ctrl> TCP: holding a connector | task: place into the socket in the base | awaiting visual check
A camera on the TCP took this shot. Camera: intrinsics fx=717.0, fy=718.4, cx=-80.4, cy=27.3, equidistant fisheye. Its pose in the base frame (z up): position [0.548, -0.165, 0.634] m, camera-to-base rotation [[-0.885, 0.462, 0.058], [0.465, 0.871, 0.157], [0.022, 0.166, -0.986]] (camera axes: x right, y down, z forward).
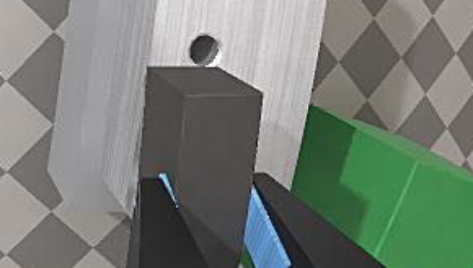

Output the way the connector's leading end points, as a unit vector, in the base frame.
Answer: [-0.03, 0.02, -1.00]
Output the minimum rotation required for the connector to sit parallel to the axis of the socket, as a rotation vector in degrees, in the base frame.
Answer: [-1, -2, 0]
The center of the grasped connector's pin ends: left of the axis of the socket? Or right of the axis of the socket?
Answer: left
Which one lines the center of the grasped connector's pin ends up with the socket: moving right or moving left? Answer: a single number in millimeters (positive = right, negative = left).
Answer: 10.3
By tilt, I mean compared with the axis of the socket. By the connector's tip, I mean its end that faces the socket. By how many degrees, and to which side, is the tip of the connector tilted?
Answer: 2° to the right
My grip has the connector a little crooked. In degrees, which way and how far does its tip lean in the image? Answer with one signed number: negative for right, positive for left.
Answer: -2°
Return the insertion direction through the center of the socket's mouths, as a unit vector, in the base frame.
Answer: [0.00, 0.00, -1.00]
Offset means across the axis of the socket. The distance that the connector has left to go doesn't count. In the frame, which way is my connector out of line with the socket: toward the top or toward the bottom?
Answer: bottom
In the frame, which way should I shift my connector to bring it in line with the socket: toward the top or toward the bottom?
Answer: top
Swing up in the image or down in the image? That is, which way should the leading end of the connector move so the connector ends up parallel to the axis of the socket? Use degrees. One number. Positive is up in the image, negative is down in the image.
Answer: 0
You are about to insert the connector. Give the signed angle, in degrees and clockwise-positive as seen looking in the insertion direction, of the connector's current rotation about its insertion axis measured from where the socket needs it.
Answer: -5°
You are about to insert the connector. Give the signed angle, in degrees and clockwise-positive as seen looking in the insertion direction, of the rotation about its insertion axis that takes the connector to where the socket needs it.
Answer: +5°
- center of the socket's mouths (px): (195, 109)
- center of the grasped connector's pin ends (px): (149, 142)
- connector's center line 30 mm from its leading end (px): (202, 200)
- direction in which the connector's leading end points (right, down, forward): [0.01, -0.16, 0.99]
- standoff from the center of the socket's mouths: 2.0 mm
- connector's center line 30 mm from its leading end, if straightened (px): (208, 201)
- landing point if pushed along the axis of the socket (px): (146, 139)
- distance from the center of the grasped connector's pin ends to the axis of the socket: 11.7 mm
